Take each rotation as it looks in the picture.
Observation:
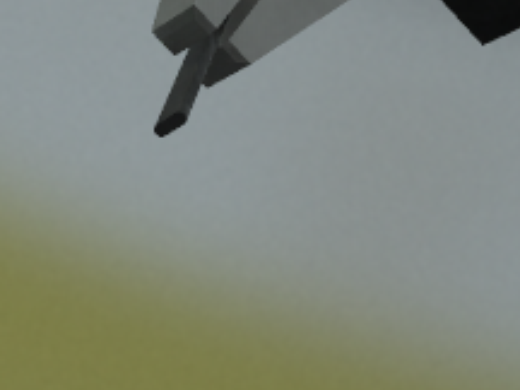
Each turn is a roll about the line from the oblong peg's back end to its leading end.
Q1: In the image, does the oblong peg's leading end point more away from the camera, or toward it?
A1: toward

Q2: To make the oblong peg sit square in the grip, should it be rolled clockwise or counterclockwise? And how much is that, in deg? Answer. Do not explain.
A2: counterclockwise, 6°
